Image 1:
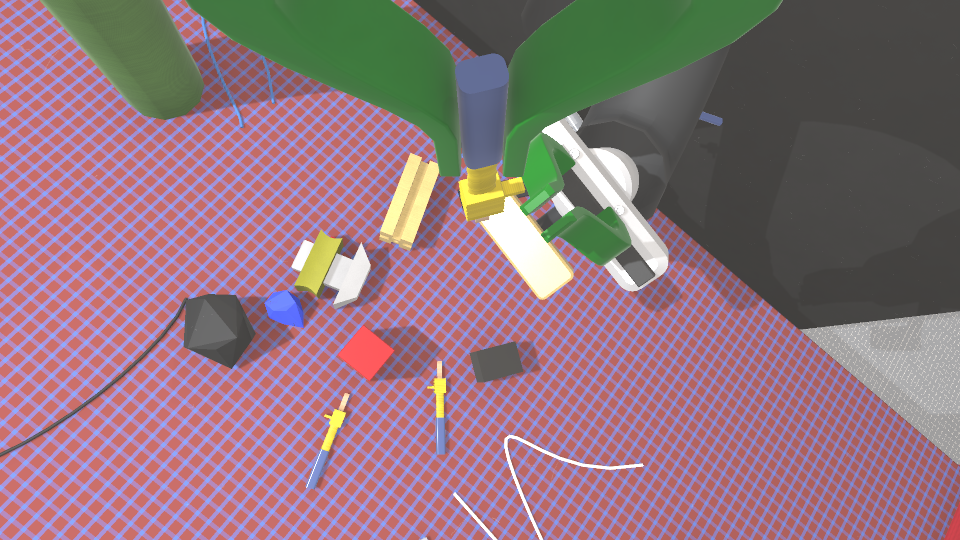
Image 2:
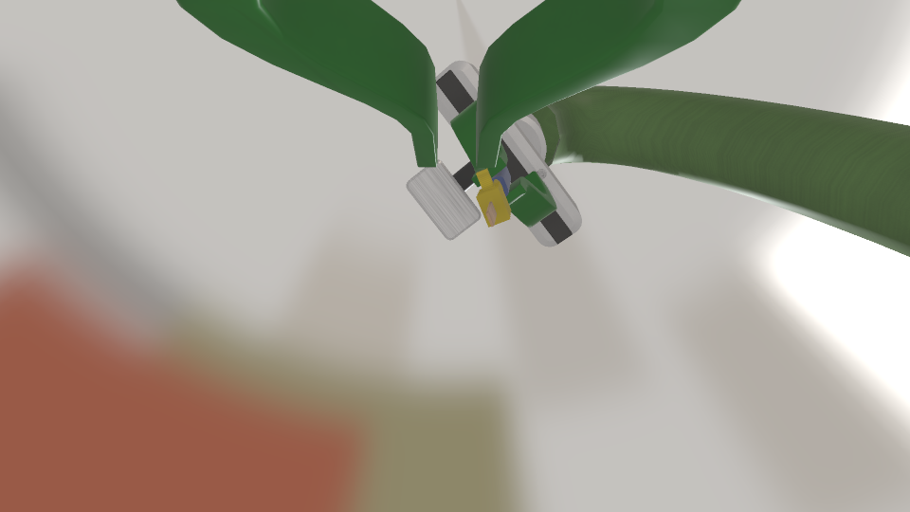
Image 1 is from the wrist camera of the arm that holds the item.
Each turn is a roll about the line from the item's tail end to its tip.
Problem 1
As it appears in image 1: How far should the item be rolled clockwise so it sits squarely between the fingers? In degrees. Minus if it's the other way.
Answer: 15
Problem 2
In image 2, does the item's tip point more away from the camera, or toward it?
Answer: toward
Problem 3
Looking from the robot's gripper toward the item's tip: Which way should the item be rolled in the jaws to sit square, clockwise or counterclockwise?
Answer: clockwise
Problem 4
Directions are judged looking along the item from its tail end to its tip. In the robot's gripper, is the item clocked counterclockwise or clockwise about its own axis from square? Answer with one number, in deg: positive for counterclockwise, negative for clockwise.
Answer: 15
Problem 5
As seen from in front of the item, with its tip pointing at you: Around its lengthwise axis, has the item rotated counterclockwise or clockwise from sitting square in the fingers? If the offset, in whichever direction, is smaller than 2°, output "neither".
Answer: clockwise
